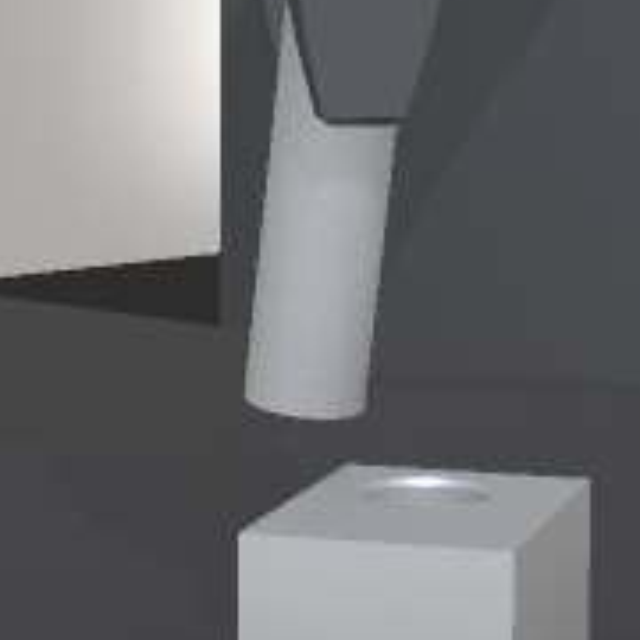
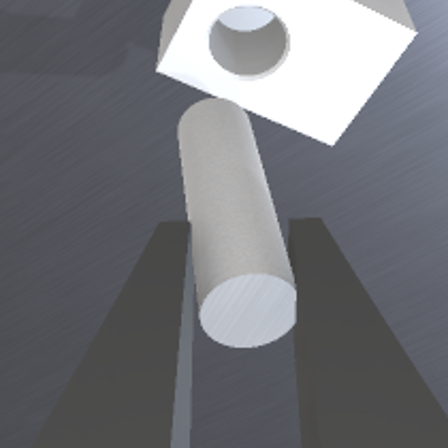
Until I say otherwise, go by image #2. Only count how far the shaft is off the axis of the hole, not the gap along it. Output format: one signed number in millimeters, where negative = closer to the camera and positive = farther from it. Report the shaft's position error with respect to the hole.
17
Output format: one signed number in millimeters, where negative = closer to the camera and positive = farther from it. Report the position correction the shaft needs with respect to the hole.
-17
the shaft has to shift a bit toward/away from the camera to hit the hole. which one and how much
toward, 17 mm
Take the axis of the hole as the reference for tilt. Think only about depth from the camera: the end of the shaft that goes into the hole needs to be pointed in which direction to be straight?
Toward the camera
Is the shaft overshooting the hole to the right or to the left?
left
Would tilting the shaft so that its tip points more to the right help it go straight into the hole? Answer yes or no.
yes
